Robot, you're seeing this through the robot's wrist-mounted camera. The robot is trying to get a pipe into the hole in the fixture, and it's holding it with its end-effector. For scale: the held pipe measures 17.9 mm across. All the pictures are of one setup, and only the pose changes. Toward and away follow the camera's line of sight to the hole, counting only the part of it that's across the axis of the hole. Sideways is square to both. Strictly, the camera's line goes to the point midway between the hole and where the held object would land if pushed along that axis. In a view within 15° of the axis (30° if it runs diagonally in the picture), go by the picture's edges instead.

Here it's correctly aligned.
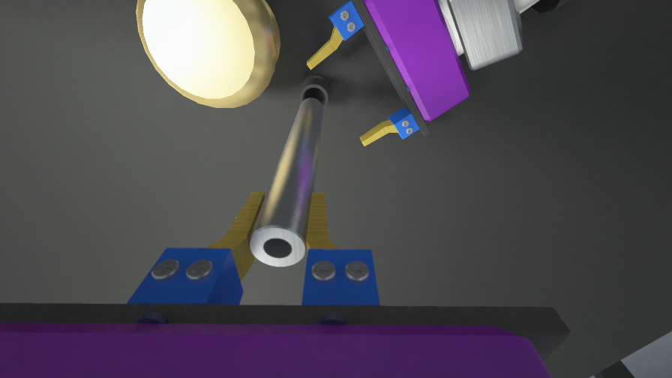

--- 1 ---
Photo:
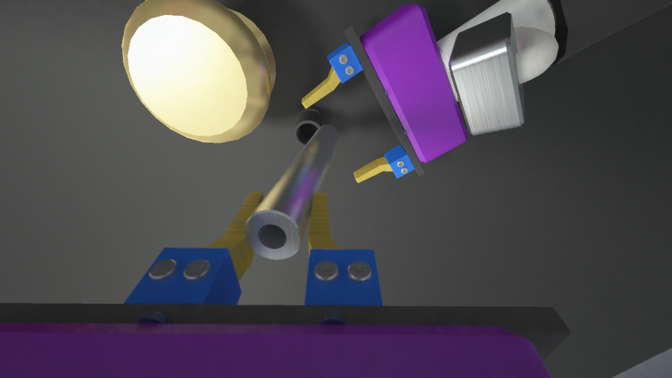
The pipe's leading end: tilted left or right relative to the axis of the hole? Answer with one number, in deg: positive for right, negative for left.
7
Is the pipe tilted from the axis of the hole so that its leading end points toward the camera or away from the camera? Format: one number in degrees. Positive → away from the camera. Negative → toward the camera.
9
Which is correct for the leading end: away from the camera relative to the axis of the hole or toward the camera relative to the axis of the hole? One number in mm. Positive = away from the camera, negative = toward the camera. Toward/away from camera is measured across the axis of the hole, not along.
-5.1
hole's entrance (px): x=308, y=134
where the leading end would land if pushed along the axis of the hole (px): x=327, y=131
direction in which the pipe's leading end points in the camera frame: [0.09, -0.40, 0.91]

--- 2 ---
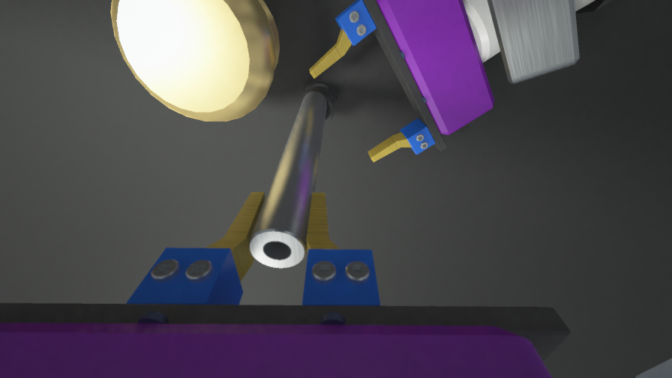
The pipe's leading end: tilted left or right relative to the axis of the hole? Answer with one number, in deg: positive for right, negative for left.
1
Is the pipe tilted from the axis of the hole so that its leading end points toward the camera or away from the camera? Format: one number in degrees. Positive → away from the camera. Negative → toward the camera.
-3
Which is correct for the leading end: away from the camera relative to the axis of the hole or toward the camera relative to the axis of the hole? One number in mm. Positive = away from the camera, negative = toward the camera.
-4.6
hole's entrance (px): x=317, y=110
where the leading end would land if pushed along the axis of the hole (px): x=315, y=103
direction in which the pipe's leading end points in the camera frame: [0.02, -0.59, 0.81]

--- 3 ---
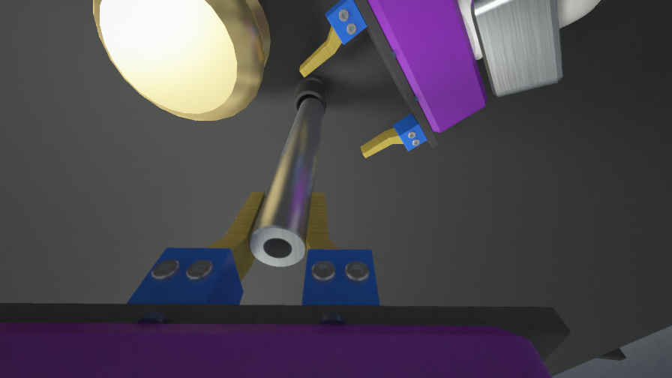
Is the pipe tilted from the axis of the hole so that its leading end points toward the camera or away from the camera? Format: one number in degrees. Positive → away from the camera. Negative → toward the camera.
5
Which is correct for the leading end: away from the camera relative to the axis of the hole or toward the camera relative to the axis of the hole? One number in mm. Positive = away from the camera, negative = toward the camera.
1.4
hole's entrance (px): x=309, y=107
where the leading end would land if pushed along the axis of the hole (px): x=311, y=109
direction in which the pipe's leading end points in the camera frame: [0.00, -0.56, 0.83]

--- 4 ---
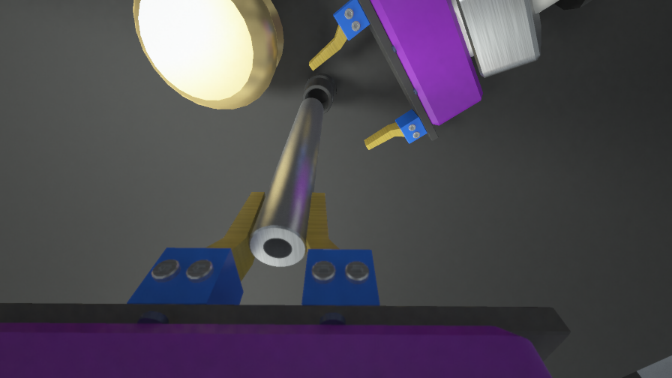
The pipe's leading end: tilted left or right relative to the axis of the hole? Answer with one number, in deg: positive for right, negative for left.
-2
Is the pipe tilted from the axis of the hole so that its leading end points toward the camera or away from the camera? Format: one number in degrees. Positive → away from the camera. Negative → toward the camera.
2
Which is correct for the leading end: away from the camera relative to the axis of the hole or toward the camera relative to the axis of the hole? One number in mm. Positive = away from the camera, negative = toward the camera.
1.6
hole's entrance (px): x=317, y=100
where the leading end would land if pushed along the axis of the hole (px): x=314, y=101
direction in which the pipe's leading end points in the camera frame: [0.00, -0.56, 0.83]

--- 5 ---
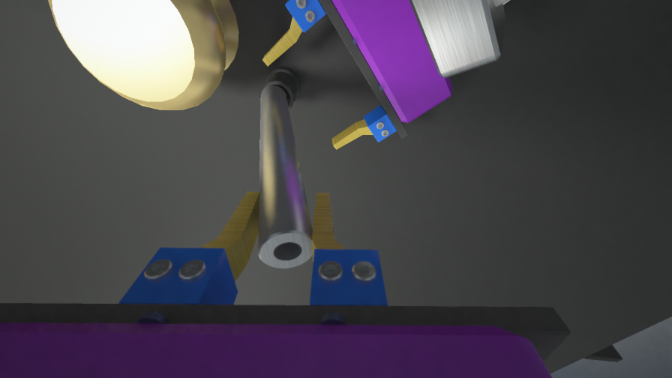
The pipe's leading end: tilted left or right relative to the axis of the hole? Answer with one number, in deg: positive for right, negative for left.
-10
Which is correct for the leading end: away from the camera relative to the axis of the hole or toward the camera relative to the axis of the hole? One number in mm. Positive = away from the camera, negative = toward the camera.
-1.5
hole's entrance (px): x=277, y=97
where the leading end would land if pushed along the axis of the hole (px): x=275, y=94
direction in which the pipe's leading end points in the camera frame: [-0.21, -0.61, 0.76]
